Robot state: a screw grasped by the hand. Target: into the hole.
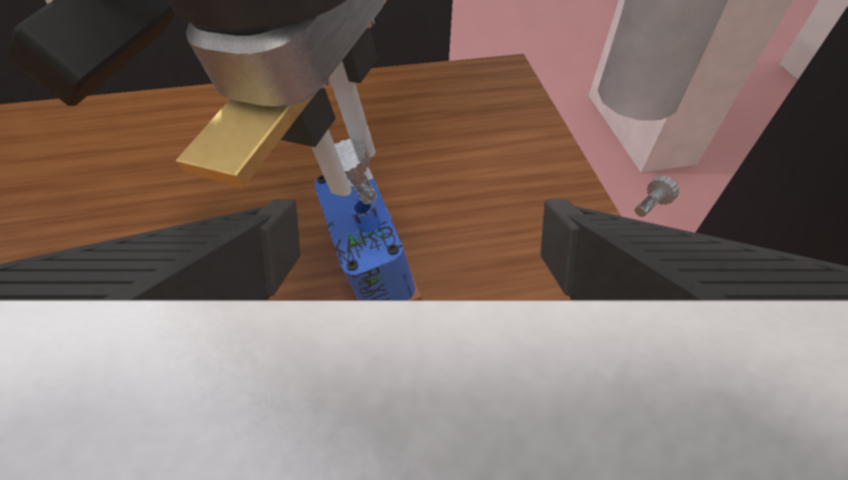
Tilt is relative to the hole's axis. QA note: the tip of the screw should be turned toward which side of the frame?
Left

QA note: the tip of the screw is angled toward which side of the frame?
Right

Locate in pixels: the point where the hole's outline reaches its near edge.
(364, 212)

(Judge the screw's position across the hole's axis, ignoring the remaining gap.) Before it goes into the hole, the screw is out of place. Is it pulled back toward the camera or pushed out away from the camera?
Pulled back

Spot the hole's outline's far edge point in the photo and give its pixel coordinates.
(360, 200)

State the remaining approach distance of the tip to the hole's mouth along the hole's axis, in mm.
9 mm

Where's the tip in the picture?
(369, 197)

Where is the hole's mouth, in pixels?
(362, 206)

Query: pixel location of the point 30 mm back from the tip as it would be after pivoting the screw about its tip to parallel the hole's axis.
(353, 153)

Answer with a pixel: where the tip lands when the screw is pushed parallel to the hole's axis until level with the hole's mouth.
(373, 209)
